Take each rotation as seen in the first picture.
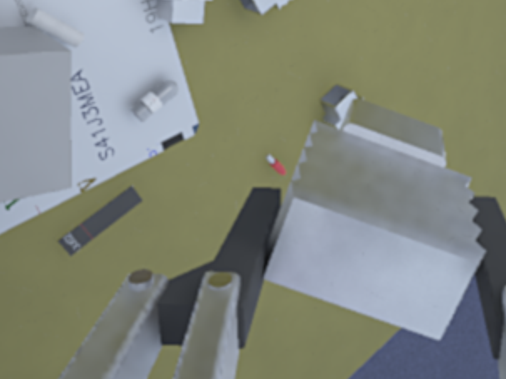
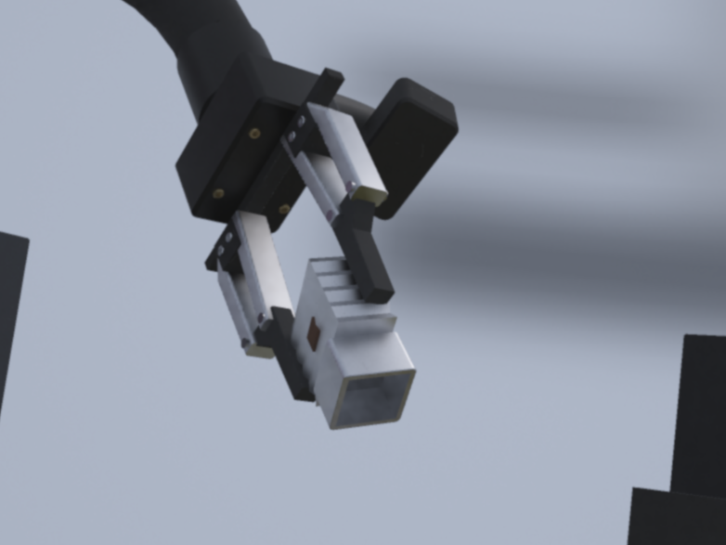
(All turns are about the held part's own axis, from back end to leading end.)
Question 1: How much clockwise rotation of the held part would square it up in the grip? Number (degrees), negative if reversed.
-18.2
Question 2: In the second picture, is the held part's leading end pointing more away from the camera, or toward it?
toward
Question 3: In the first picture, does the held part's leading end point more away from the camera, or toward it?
away
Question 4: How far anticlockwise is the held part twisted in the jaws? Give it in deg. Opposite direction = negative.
-18.2
